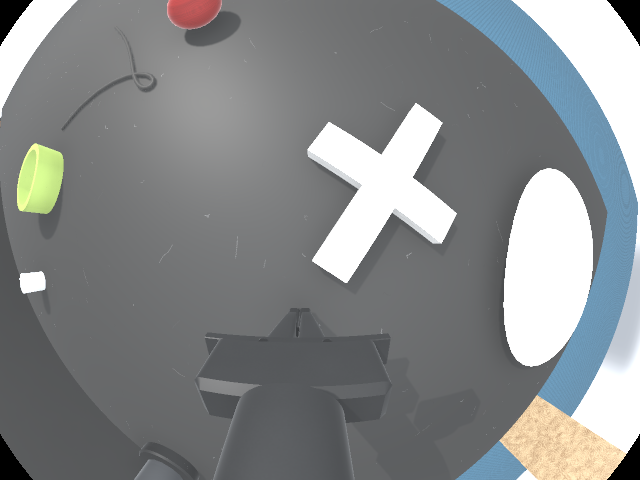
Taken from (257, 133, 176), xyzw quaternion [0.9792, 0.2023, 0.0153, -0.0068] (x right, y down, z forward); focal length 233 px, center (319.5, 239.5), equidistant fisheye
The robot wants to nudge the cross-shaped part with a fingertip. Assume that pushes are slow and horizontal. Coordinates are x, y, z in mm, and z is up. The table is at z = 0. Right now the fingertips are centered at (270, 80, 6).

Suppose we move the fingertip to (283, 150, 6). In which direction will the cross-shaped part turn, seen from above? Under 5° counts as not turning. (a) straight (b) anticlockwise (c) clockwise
a
